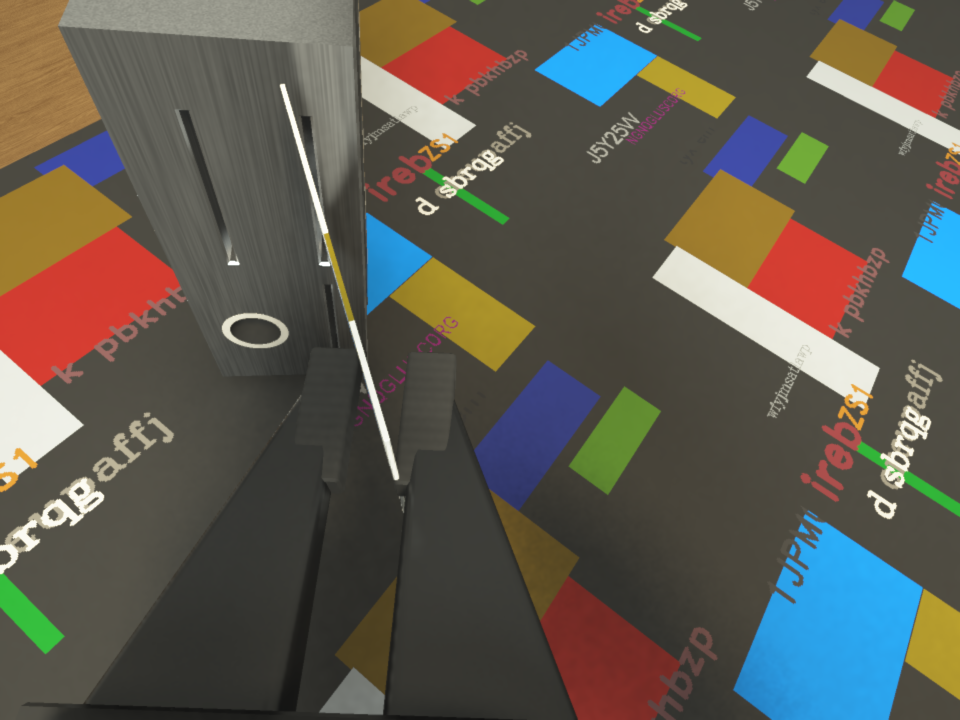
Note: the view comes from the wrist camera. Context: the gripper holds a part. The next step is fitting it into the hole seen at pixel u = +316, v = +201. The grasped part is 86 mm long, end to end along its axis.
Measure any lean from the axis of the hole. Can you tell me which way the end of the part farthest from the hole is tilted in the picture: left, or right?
Right

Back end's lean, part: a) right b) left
a

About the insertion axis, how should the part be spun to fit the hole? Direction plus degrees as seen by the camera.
CW 6°

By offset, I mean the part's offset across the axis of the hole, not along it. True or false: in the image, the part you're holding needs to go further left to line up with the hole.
False

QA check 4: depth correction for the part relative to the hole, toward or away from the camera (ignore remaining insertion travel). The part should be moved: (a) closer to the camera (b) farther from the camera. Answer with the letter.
b

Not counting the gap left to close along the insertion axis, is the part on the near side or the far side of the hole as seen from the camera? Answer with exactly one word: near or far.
near
